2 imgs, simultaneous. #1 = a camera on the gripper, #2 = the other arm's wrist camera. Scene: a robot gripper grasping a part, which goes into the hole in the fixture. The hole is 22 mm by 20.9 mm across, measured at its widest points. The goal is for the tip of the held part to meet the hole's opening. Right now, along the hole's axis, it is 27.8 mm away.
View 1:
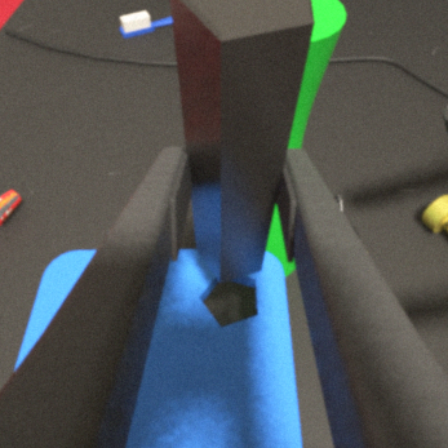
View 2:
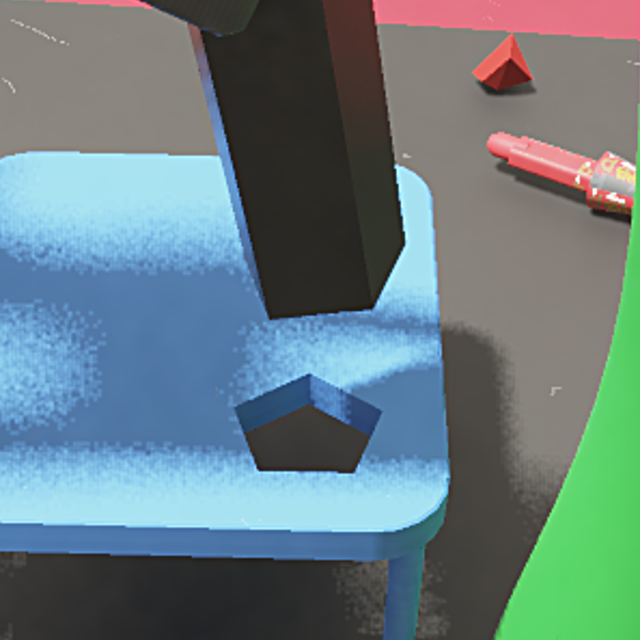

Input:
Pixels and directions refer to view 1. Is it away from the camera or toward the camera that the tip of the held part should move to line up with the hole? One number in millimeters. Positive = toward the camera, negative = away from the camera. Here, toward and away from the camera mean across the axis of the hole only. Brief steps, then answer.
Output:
View 1: lower end at (232,250), hole at (231,297)
View 2: lower end at (324,272), hole at (307,425)
Let g be the gap along the axis, d the offset away from view 1's camera, and s the offset to the right in view 1
s ≈ 0.1 mm
In view 1 it looks 14.1 mm out along the axis: 0.45 g + 0.9 d = 14.1
In view 2 it looks 19.9 mm out along the axis: 0.72 g - 0.03 d - 0.69 s = 19.9
Solving: g = 27.8 mm, d = 1.8 mm
=> +1.8
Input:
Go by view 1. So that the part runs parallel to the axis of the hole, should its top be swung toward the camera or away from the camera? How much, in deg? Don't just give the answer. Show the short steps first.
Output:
If it were straight, the part would be seen about 32° from end-on
It's seen about 22° from end-on
Its top leans 32 - 22 = 10° toward the camera, so its lower end points away from the camera
=> away, 10°
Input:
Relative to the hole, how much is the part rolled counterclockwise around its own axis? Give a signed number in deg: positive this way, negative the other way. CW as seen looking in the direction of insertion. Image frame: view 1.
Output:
-2
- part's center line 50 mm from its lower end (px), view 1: (237,167)
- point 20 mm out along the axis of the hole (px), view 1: (231,268)
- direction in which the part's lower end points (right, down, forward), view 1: [-0.02, 0.57, 0.82]
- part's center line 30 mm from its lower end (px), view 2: (284,65)
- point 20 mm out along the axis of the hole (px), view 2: (309,318)
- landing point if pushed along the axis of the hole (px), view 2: (320,427)
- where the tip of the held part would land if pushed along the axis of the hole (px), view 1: (231,292)
